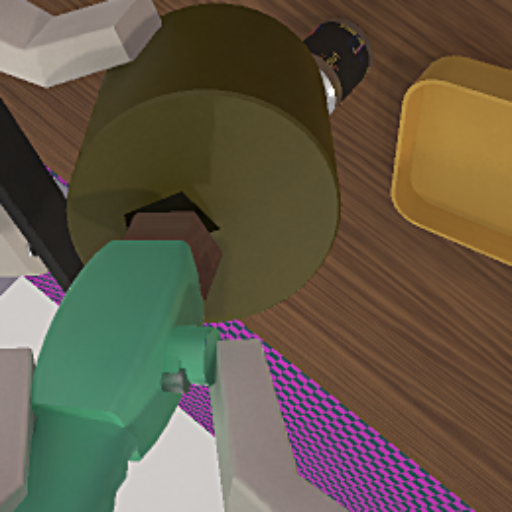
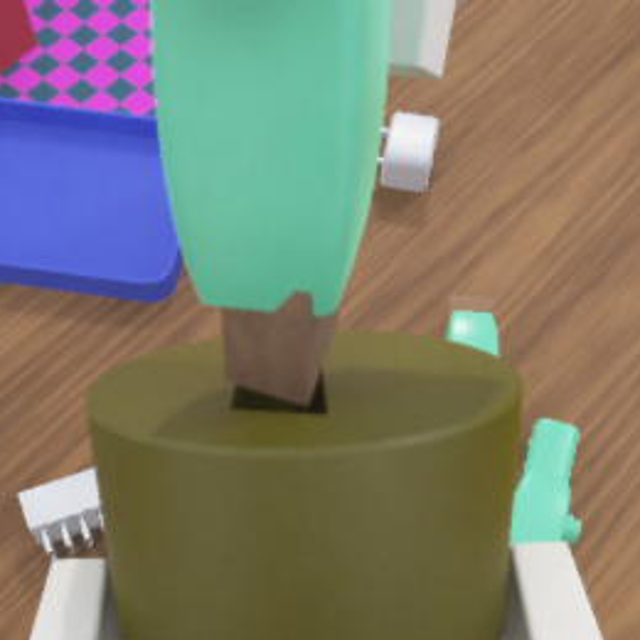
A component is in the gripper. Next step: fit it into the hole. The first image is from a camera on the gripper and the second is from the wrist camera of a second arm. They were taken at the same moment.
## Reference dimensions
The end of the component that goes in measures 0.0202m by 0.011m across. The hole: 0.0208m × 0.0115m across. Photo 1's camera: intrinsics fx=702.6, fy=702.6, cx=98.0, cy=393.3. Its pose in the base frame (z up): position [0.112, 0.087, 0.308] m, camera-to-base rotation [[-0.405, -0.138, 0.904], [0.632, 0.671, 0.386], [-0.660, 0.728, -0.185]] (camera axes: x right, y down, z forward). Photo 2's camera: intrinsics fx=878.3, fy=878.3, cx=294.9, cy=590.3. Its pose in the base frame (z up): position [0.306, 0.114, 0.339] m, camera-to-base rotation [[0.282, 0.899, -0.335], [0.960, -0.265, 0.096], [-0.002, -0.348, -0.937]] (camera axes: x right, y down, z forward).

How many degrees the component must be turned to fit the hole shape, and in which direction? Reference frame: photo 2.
12° counterclockwise

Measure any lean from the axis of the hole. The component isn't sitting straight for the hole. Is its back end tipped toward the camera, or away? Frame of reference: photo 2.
Toward

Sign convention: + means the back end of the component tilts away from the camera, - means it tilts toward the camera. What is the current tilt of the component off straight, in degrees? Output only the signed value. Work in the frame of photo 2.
-15

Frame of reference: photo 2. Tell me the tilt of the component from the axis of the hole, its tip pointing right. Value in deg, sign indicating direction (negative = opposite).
-2

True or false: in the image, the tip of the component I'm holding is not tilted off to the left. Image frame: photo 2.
False

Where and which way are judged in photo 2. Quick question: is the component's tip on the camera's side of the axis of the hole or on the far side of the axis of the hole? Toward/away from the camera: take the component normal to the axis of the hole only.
far side

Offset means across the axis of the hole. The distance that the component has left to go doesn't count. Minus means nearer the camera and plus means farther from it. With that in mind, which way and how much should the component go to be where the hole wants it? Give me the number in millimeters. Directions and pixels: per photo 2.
-2 mm

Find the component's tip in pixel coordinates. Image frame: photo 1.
(172, 232)

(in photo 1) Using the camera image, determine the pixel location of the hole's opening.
(164, 224)

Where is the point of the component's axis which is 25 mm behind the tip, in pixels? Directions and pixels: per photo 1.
(133, 321)

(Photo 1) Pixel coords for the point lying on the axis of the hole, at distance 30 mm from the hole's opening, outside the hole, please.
(150, 319)

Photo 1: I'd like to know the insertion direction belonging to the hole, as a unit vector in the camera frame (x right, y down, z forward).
[0.15, -0.74, 0.66]

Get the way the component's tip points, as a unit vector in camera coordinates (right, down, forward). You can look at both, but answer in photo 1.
[0.35, -0.80, 0.49]

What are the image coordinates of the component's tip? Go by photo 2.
(281, 361)

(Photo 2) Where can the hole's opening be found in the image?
(279, 391)

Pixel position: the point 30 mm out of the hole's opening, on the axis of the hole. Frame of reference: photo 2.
(266, 120)

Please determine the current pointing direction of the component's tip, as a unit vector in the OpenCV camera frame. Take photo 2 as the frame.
[0.00, 0.72, 0.69]

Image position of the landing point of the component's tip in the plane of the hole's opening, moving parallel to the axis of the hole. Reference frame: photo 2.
(282, 387)

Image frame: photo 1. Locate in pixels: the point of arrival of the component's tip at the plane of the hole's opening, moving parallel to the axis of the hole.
(173, 222)

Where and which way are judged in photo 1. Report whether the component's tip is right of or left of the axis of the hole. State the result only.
right
